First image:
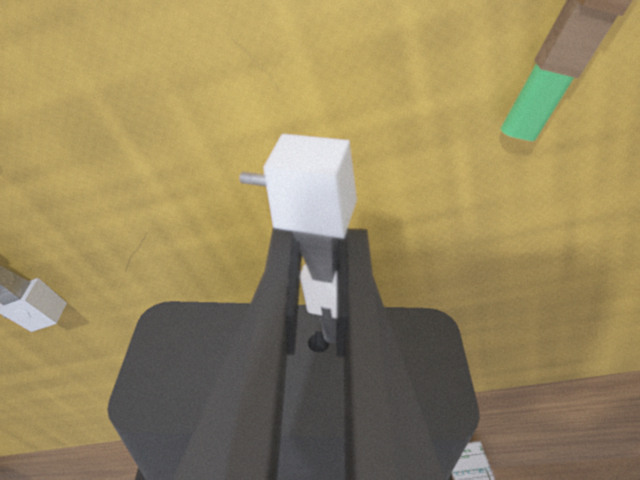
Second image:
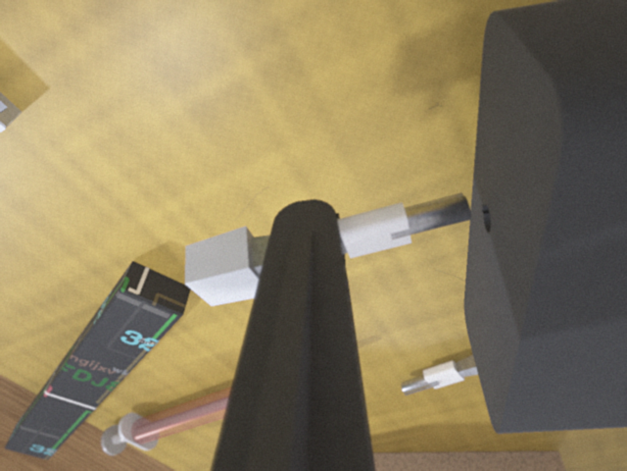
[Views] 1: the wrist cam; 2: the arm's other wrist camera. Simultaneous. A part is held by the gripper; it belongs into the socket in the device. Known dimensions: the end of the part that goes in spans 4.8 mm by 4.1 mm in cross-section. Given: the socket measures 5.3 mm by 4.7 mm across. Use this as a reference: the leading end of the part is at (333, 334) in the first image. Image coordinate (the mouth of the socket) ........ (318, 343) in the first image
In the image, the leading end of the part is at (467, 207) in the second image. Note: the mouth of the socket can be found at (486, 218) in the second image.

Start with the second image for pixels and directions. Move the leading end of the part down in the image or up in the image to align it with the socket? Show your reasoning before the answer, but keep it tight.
Leading end at (467, 207), socket at (486, 218)
Gap along the axis ≈ 3.2 mm
Pushed straight in, it lands at (488, 205)
Its miss has a component of 13.4 px up in the image
Scale that way ≈ 6.26 px/mm
Offset = 13.4 / 6.26 = 2.1 mm
Answer: down
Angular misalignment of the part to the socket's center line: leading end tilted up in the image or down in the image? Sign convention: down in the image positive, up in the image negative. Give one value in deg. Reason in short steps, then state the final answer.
Leading end at (467, 207)
30 mm back along its center line: (288, 253)
If it were straight, that would be at (282, 228)
The difference has a component of 26.0 px down in the image
At about 5.97 px/mm, that's 26.0 / 5.97 = 4.4 mm
Its rear end leans asin(4.4 / 30) = 8° that way, so its leading end points up in the image
Answer: -8
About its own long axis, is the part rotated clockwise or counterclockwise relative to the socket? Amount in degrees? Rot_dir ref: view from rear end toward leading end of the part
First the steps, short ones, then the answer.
Across its leading end, its midline runs from (462, 195) to (472, 219)
Matched to the socket, that would run from (463, 198) to (472, 217)
So it's rolled about 16° clockwise
Answer: clockwise, 16 degrees
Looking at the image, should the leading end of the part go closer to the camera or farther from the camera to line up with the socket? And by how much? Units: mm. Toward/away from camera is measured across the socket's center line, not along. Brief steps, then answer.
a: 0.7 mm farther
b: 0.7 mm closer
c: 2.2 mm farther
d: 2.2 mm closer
The second image: leading end at (467, 207), socket at (486, 218)
The first image: leading end at (333, 334), socket at (318, 343)
Let g be the gap along the axis, d the offset away from the second image's camera, and s the offset downward in the second image
s ≈ -2.1 mm
In the second image it looks 2.7 mm out along the axis: 0.97 g + 0.22 d = 2.7
In the first image it looks 3.0 mm across the axis (right is positive): -0.68 d - 0.73 s = 3.0
Solving: g = 3.3 mm, d = -2.2 mm
Answer: c
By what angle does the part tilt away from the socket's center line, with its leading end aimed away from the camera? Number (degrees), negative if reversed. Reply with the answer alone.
-1
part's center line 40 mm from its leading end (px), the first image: (312, 189)
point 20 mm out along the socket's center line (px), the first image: (321, 279)
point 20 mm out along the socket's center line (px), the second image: (363, 232)
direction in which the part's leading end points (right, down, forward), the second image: [0.96, -0.25, -0.15]
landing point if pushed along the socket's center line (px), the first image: (332, 343)
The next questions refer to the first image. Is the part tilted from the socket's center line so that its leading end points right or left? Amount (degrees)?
right, 7 degrees
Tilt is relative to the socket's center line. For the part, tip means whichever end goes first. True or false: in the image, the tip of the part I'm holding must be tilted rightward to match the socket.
False
